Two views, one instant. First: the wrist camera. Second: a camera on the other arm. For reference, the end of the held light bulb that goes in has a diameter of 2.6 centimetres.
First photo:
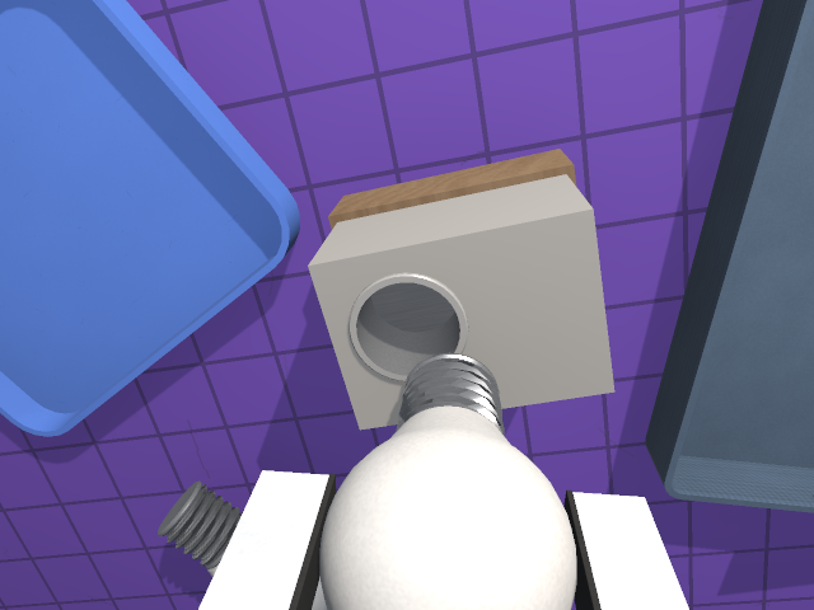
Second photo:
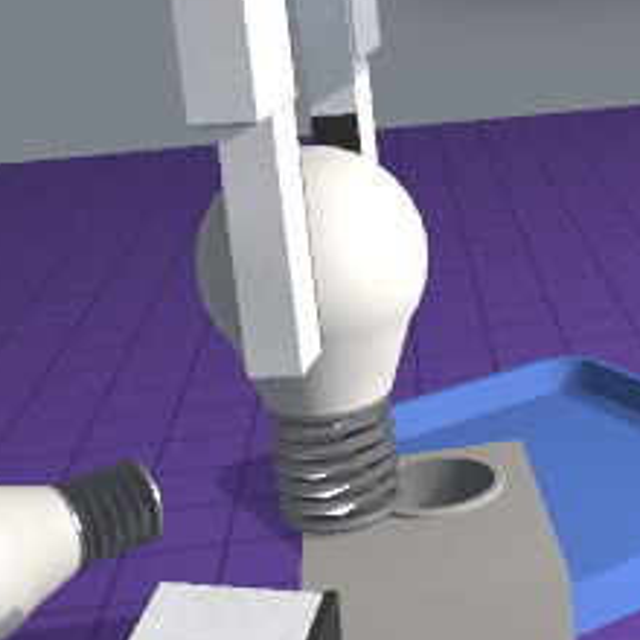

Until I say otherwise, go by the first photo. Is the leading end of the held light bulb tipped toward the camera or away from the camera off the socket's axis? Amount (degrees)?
0°
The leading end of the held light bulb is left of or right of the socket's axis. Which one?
Right
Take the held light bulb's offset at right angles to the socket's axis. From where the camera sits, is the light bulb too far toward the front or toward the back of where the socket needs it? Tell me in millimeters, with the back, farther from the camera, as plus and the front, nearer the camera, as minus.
+17.1 mm
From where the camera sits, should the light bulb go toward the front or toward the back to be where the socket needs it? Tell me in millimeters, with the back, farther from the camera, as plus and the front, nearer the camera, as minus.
-17.1 mm
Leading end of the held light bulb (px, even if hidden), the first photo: [451, 392]
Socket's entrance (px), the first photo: [407, 330]
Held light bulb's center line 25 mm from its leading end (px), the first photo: [449, 451]
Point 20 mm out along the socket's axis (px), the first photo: [400, 370]
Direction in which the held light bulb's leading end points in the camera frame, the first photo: [0.08, -0.41, 0.91]
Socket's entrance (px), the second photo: [434, 482]
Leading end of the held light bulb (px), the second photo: [342, 508]
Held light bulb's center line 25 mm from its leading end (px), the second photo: [329, 397]
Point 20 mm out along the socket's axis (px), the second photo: [425, 396]
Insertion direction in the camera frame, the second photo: [0.07, 0.97, 0.22]
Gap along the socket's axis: 0.2 mm
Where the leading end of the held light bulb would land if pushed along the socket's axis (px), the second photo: [342, 508]
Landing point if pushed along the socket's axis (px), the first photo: [451, 392]
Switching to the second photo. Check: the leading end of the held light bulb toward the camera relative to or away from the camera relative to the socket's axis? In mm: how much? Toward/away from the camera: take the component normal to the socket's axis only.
7.3 mm toward
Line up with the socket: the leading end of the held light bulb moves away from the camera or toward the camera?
Away
